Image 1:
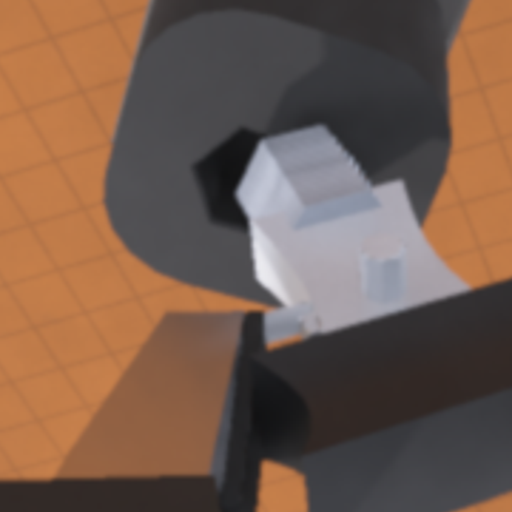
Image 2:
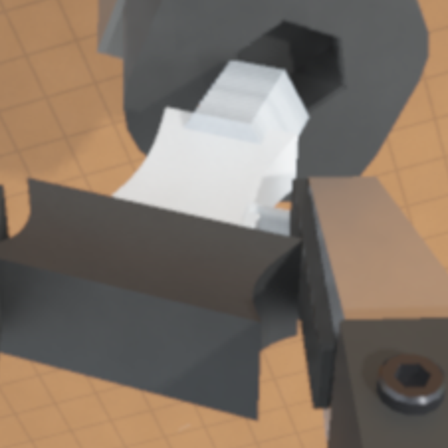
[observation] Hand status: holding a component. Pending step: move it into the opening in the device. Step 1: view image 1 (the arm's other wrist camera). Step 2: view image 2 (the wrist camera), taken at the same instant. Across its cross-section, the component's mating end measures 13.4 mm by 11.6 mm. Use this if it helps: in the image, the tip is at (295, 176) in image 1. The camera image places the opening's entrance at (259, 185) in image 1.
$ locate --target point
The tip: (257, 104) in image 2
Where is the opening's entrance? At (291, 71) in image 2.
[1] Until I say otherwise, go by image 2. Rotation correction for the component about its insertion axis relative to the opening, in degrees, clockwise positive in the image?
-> +21
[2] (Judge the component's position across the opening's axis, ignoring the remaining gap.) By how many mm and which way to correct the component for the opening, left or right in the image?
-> 4.7 mm right
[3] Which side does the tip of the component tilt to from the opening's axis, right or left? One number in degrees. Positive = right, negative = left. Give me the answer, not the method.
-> 22
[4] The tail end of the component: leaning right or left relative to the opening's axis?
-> left
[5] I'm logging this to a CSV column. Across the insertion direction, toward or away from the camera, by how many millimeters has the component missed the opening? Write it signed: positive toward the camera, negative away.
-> -2.1
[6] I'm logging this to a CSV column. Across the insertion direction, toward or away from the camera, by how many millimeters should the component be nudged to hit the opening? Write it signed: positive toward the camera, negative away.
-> 2.1
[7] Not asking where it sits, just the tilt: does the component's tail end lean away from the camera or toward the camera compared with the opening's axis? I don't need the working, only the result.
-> toward
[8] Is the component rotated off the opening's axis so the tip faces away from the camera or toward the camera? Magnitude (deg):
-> away, 6°
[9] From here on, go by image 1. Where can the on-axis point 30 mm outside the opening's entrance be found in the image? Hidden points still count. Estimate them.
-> (234, 365)
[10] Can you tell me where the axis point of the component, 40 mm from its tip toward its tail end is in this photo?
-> (452, 419)
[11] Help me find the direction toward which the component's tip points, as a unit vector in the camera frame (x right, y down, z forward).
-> [-0.44, -0.59, 0.67]
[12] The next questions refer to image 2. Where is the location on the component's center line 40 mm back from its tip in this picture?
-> (130, 305)
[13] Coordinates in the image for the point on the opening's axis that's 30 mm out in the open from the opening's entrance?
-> (318, 227)
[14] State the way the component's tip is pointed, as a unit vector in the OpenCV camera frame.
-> [0.34, -0.55, 0.76]
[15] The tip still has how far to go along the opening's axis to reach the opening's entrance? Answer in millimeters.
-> 2.8 mm
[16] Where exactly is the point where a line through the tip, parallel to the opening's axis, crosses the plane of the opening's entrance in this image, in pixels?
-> (255, 91)
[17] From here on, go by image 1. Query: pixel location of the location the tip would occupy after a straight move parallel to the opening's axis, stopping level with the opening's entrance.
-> (297, 162)
